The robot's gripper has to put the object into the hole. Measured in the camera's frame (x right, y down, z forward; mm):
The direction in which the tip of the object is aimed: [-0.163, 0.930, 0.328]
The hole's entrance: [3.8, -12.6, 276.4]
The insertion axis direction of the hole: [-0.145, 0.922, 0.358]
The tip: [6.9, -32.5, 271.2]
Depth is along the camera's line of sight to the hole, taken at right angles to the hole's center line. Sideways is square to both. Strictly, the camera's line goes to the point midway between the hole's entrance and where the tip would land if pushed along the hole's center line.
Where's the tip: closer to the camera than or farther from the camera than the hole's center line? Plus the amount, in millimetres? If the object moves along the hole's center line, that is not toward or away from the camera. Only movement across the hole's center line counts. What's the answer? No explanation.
Farther, 2.4 mm

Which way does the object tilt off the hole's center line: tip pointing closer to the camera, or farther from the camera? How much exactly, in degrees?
Closer, 2°

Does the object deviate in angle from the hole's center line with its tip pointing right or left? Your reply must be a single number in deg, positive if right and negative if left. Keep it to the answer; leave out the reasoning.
-1
